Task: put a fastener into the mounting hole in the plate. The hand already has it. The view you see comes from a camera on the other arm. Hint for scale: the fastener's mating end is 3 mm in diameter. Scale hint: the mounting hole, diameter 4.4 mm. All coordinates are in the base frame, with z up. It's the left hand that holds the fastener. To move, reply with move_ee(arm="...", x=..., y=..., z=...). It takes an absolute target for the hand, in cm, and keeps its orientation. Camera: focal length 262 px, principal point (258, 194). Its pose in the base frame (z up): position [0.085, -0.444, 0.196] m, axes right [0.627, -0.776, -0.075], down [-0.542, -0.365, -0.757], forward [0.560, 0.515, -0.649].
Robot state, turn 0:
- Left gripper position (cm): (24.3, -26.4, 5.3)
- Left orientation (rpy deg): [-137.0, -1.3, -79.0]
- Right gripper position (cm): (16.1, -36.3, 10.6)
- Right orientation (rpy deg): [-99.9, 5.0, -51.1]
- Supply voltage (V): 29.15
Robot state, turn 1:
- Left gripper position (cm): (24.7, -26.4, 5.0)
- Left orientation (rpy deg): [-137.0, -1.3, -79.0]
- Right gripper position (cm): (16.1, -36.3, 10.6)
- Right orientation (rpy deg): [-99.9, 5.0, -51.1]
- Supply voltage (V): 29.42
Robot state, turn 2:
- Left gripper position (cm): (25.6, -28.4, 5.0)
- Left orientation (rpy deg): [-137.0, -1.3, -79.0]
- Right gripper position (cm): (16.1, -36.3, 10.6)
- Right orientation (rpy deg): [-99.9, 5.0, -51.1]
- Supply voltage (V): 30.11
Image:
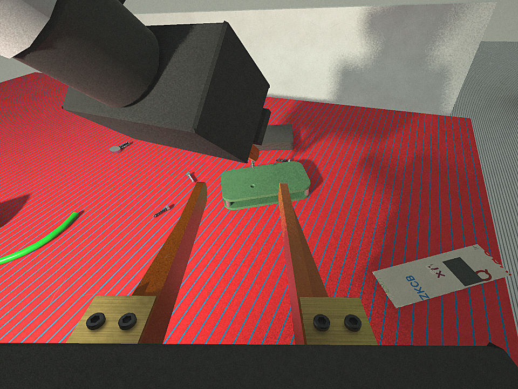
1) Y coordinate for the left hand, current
-28.4
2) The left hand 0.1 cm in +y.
move_ee(arm="left", x=25.6, y=-28.3, z=5.0)
